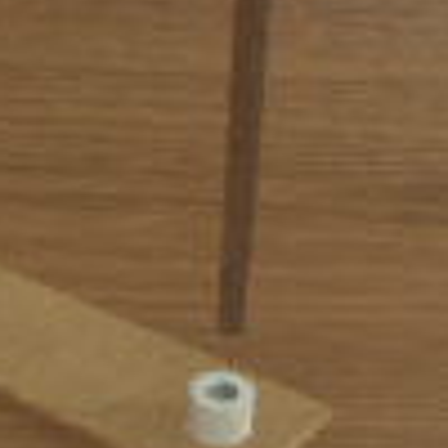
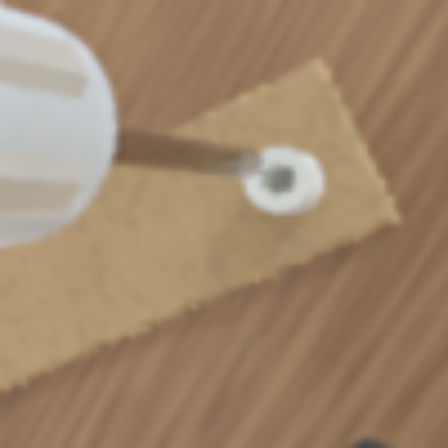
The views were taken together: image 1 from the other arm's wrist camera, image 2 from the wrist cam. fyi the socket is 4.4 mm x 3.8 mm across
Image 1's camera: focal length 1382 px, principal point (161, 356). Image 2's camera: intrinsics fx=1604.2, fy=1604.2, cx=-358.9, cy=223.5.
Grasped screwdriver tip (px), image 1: (231, 329)
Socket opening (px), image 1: (222, 391)
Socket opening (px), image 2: (278, 179)
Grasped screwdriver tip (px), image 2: (250, 163)
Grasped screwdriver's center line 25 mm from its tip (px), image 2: (187, 155)
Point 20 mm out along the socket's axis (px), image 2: (229, 163)
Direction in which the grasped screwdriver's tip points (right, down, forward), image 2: [0.58, 0.01, 0.81]
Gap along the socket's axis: 8 mm
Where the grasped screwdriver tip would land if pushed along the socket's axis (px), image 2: (269, 170)
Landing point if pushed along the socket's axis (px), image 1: (225, 383)
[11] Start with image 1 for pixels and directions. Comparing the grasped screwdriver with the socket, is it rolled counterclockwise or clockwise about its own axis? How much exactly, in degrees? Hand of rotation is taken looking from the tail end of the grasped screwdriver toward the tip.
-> Can't tell exactly from this view: probably between 21° clockwise and 13° counterclockwise. A closer look or another angle would help.
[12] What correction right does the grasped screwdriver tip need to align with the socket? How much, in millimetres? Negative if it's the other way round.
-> 0
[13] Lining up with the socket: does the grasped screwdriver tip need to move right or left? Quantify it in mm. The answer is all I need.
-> 0 mm
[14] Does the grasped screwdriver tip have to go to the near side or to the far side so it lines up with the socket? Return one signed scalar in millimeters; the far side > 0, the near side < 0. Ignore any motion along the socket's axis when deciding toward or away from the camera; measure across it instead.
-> -2
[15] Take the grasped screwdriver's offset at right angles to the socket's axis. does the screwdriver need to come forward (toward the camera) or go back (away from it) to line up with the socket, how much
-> forward, 2 mm
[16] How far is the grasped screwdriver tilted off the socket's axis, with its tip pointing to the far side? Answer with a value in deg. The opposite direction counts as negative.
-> 3
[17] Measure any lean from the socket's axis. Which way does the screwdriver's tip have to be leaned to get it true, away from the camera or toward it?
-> Toward
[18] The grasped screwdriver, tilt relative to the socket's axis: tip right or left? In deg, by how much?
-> 2° right
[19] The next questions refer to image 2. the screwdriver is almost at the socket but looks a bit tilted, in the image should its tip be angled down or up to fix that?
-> its tip should be angled down.
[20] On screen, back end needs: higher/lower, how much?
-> Higher, 3°
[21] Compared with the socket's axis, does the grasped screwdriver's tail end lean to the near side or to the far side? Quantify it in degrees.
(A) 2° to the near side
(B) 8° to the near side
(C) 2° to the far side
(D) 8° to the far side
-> A
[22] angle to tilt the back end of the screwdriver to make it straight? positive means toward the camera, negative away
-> -2°
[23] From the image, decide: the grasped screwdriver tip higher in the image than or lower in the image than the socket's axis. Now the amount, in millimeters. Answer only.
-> 1 mm higher
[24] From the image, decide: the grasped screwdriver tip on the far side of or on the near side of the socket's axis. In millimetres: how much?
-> 1 mm to the far side
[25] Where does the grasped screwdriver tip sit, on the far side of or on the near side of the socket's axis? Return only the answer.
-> Far side
